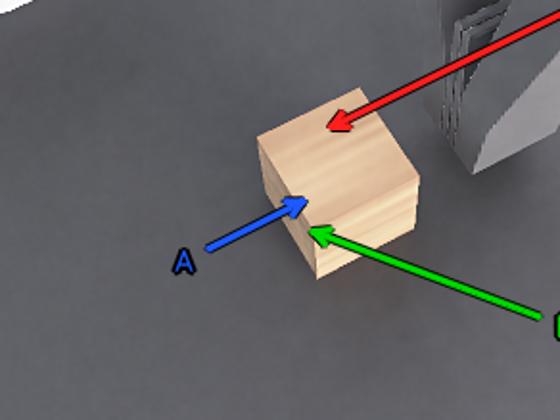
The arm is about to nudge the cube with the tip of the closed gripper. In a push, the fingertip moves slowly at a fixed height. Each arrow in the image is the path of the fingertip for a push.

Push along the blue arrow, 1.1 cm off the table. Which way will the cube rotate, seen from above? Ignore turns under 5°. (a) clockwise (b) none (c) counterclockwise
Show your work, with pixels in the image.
The push goes from (208, 248) to (302, 201).
In the image, it goes mostly right.
The center of mass is at (338, 184).
The push's line passes through the center of mass.
Pushing right, through the center of mass, slides it with almost no turn.
Answer: b
